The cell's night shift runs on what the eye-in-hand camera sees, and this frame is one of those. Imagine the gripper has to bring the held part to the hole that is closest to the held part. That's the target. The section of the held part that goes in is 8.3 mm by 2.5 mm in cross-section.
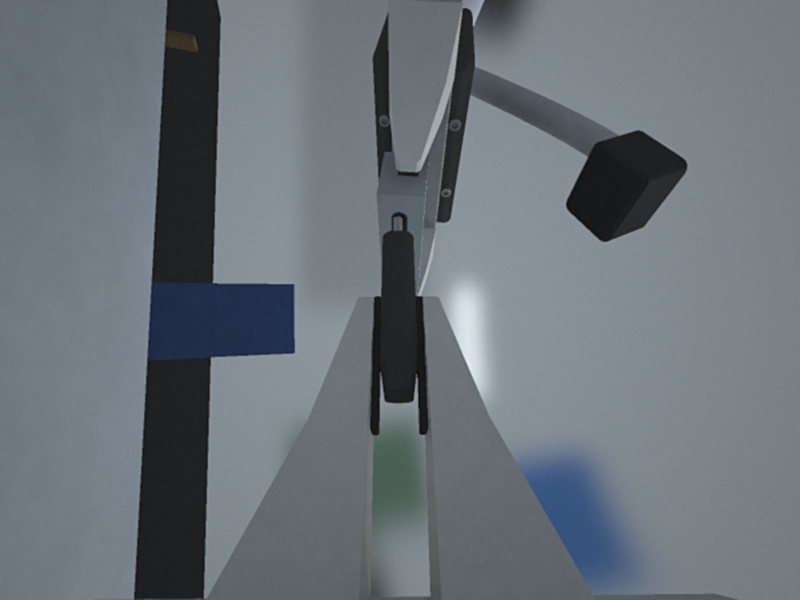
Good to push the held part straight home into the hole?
No. Tilt the held part's tail end 6.3 deg left, pivoting on its tip. Shift the held part 4.1 mm farther from the camera. Then guide it straight in.

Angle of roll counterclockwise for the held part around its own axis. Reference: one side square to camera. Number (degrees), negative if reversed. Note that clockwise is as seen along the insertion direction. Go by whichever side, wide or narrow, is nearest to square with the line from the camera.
0.0
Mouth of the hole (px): (399, 225)
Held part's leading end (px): (397, 226)
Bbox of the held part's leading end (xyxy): [393, 216, 402, 236]
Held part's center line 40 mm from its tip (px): (398, 363)
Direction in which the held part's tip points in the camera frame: [-0.01, -0.86, 0.51]
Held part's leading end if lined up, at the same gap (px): (397, 236)
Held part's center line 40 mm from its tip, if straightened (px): (379, 360)
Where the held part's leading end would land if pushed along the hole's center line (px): (399, 215)
